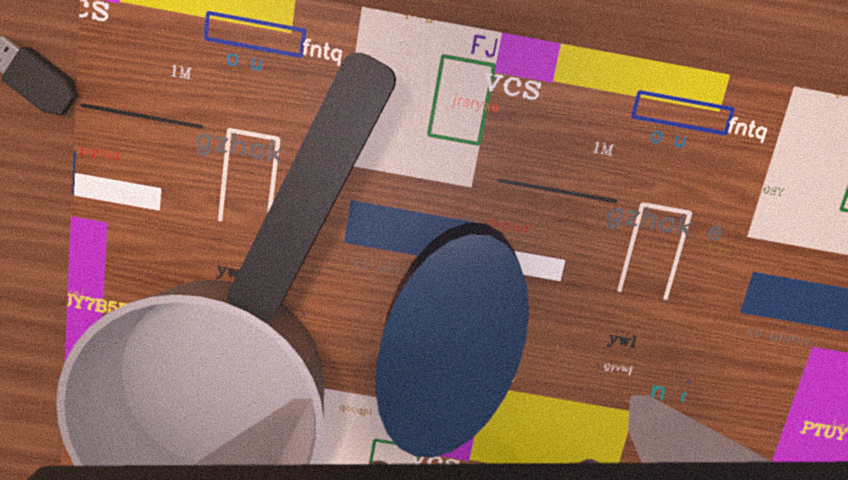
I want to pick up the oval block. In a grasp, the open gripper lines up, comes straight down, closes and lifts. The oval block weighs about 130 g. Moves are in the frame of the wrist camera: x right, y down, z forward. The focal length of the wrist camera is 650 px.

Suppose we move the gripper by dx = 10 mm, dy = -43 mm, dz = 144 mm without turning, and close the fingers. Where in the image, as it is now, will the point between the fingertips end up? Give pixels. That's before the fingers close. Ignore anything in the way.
[468, 236]

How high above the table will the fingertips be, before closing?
14 mm

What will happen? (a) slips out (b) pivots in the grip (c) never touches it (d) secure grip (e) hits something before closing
a
